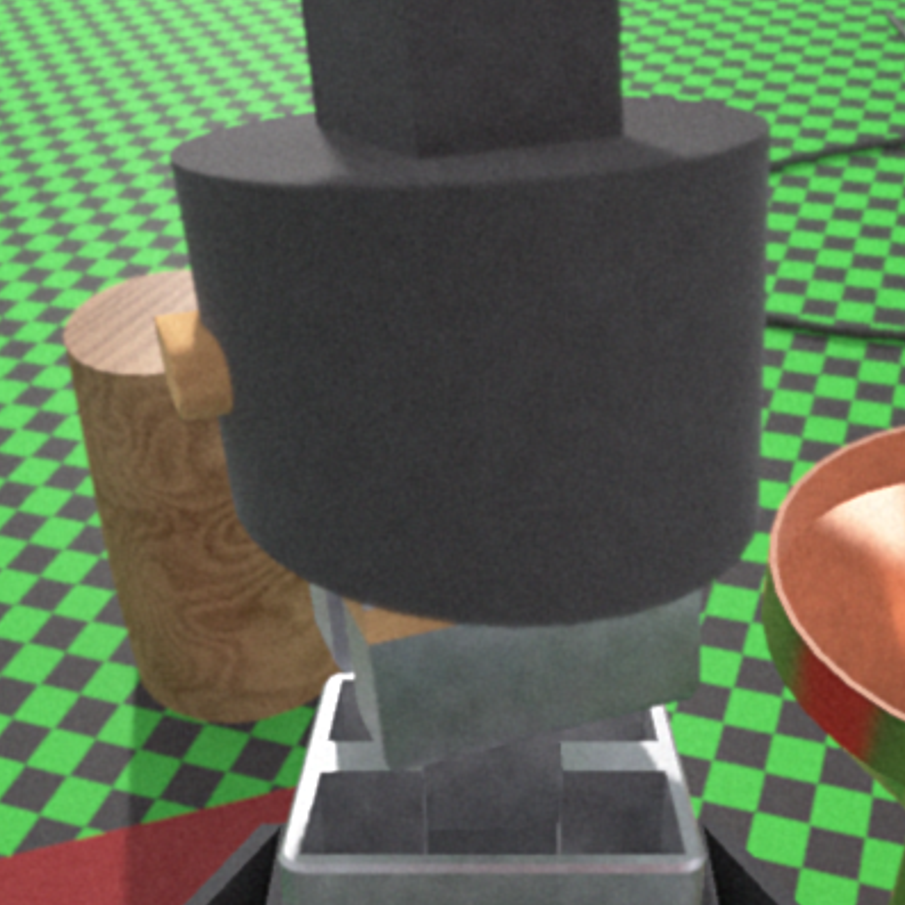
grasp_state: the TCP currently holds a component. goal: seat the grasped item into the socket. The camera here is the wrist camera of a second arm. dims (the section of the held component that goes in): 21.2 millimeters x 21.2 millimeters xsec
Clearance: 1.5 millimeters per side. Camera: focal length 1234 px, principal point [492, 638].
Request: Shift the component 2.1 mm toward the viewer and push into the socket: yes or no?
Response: No. Swing the component's tail end 4° to the right and 3° away from the viewer, pivoting on its tip. Turn it 19° clockwise, as seen from its tail end. Then make that move, and push it straight in.
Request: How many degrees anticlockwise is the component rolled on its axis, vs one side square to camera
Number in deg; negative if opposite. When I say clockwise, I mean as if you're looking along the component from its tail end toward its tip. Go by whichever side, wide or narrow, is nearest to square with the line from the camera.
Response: +17
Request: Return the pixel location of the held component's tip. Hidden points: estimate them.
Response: [495, 664]
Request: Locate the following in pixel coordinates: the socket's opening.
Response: [492, 755]
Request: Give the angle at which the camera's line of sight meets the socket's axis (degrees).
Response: 59
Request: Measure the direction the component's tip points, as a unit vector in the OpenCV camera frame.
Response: [0.07, 0.88, 0.47]
